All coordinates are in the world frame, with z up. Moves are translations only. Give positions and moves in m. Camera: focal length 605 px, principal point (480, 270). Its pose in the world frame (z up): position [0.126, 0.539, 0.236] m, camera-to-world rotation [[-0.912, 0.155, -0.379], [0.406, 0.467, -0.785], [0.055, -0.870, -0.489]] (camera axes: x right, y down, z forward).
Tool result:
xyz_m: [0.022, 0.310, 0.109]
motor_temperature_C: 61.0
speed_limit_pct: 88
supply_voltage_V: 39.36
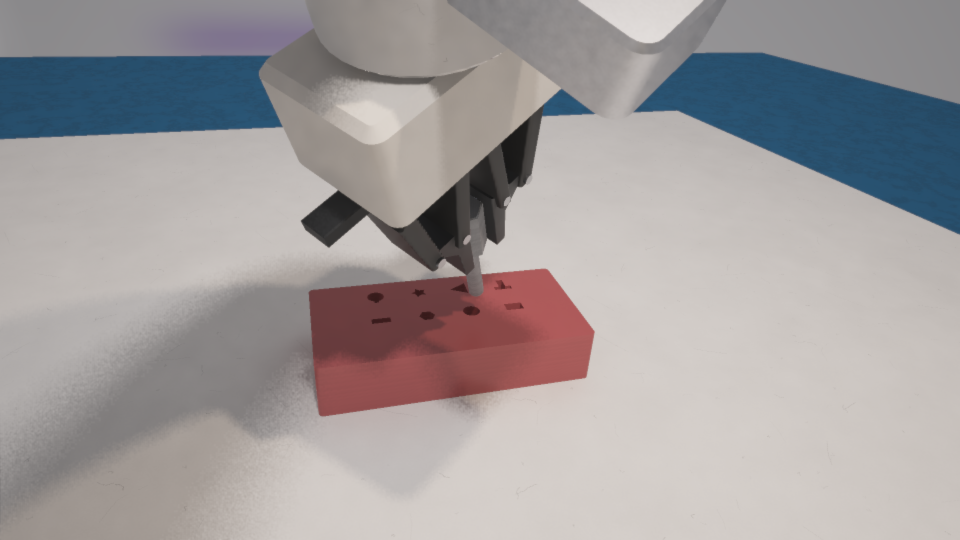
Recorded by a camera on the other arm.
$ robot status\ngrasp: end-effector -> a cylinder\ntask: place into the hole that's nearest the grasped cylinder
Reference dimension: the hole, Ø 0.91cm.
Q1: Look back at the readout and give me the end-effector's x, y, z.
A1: [0.022, 0.310, 0.109]
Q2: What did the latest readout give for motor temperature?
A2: 61.0 C
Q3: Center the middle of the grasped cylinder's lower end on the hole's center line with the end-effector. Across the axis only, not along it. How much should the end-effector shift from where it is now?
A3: [0.001, -0.003, 0.000]
